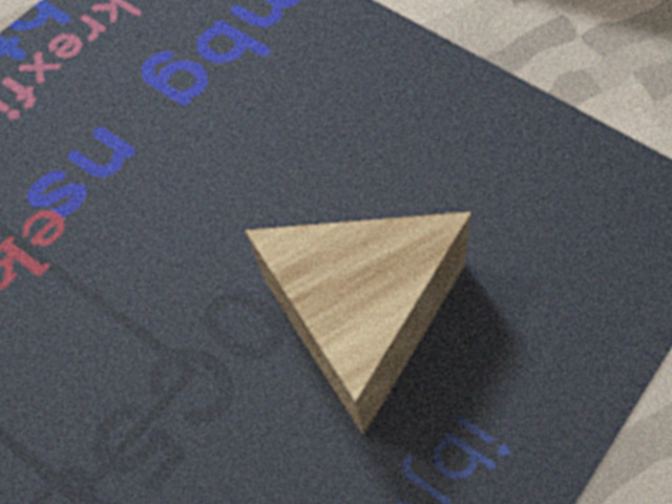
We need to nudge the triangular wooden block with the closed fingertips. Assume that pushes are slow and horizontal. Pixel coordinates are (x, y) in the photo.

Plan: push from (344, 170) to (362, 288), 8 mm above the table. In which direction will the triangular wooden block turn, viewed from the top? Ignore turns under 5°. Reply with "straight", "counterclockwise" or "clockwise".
straight
